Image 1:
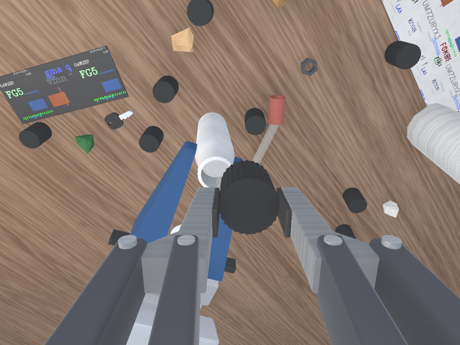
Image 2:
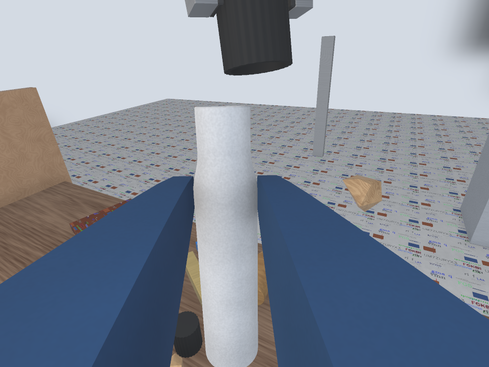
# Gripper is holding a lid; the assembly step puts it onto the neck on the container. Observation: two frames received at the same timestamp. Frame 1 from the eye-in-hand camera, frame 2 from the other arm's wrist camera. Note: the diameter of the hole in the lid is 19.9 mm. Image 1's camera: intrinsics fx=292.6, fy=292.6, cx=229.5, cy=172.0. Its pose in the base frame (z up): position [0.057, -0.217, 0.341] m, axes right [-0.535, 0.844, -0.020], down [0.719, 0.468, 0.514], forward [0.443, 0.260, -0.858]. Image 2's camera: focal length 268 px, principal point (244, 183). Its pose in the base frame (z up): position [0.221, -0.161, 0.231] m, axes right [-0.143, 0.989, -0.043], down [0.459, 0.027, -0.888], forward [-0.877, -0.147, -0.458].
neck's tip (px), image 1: (216, 174)
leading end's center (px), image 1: (245, 184)
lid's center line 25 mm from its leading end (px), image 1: (248, 205)
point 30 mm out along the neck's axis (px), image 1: (218, 201)
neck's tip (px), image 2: (222, 106)
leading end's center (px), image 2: (258, 68)
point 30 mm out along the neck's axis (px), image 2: (218, 7)
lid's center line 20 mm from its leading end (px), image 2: (251, 4)
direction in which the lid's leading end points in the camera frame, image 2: [0.12, 0.96, 0.24]
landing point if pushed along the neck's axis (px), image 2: (258, 105)
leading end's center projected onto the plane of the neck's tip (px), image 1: (242, 174)

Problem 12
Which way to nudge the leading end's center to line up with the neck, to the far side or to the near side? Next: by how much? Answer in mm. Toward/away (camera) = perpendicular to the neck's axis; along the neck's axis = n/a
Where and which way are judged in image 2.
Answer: near side, 5.0 mm

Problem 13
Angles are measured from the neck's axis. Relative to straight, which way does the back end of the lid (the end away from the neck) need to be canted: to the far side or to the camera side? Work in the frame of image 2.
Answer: Camera side

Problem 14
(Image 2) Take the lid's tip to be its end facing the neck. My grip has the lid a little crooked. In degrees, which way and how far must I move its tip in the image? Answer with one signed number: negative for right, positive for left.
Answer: 6°

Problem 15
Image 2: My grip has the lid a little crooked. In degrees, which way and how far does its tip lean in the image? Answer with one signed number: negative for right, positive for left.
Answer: -6°

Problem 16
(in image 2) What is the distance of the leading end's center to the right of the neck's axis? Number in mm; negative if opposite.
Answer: 12.7

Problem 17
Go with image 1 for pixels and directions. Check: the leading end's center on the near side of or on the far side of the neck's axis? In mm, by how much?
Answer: far side, 2.8 mm

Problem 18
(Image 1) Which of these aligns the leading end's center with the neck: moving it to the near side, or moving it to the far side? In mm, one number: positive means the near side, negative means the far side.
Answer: 2.8
